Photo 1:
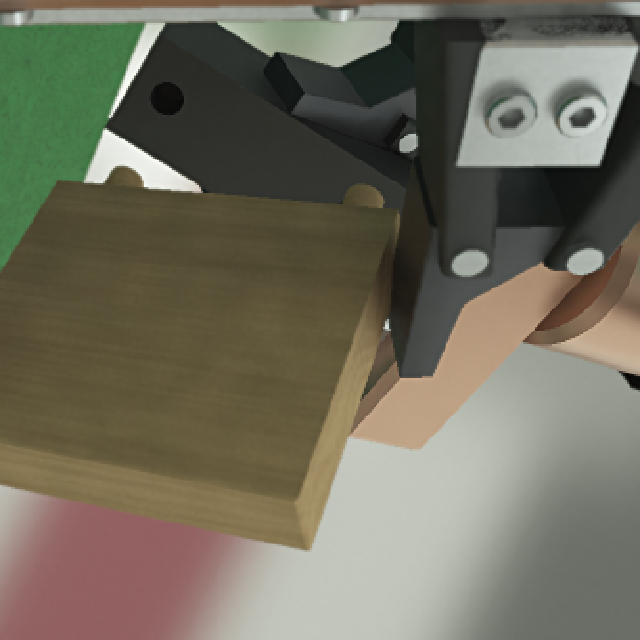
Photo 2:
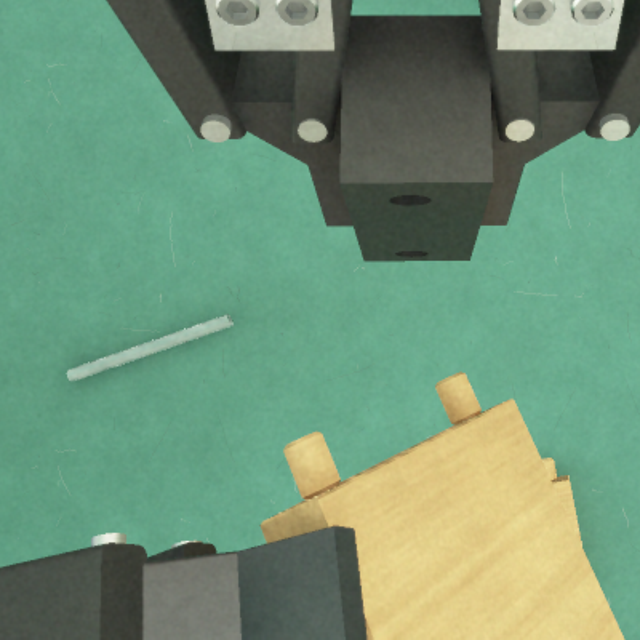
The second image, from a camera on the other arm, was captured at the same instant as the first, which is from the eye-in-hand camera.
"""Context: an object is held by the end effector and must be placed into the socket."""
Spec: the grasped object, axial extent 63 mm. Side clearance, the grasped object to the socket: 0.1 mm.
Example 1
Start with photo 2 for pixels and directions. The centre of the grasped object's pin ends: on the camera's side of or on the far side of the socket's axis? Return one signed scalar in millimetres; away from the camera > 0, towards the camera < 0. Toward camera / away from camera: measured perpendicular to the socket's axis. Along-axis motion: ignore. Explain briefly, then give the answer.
Photo 2: leading end at (383, 404), socket at (411, 230)
Photo 1: leading end at (241, 186), socket at (261, 156)
Let g be the gap along the axis, d the offset away from photo 2's camera, and s the offset to the right in photo 2
s ≈ -4.9 mm
In photo 2 it looks 30.2 mm out along the axis: 0.98 g + 0.22 d = 30.2
In photo 1 it looks -2.1 mm across the axis (right is positive): -0.93 d - 0.37 s = -2.1
Solving: g = 29.9 mm, d = 4.2 mm
Final answer: +4.2
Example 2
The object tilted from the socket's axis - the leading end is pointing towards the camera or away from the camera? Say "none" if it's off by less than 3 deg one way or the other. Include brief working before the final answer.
If it were straight, the object would be seen about 88° from end-on
It's seen about 88° from end-on
Its rear end leans 88 - 88 = 0°
Final answer: none
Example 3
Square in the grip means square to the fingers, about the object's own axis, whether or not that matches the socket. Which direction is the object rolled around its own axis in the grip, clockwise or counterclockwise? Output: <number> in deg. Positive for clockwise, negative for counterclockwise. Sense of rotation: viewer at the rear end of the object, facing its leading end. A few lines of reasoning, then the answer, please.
Across its leading end, its midline runs from (371, 410) to (396, 398)
Square in the fingers, that would run from (369, 411) to (397, 397)
So it's rolled about 13° counterclockwise
Final answer: -13
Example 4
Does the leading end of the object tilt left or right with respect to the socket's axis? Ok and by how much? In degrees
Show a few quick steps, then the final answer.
Leading end at (383, 404)
30 mm back along its center line: (455, 572)
If it were straight, that would be at (382, 590)
The difference has a component of 72.7 px right
At about 6.0 px/mm, that's 72.7 / 6.0 = 12.1 mm
Its rear end leans asin(12.1 / 30) = 24° that way, so its leading end points left
Final answer: 24 deg left
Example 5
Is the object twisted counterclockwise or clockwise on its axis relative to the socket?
counterclockwise
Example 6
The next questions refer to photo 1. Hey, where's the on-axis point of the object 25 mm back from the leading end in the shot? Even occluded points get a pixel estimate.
(191, 291)
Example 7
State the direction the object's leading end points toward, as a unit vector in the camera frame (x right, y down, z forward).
[0.35, -0.75, 0.56]
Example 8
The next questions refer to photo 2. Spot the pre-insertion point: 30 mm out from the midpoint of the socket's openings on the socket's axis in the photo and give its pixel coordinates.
(411, 402)
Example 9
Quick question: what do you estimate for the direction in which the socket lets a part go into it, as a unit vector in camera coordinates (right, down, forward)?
[-0.01, -0.96, 0.26]
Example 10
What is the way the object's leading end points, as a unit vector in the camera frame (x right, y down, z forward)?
[-0.41, -0.88, 0.22]
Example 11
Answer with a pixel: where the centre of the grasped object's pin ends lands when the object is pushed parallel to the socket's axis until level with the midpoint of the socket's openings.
(384, 235)
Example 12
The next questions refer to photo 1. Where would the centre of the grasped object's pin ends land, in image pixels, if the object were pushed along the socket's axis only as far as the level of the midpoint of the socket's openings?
(257, 125)
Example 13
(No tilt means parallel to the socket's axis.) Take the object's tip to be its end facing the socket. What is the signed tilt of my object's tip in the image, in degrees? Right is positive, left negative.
8°
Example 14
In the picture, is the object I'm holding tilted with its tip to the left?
No
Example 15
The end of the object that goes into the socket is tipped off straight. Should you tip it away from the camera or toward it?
away
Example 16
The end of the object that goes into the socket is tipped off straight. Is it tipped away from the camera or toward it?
toward
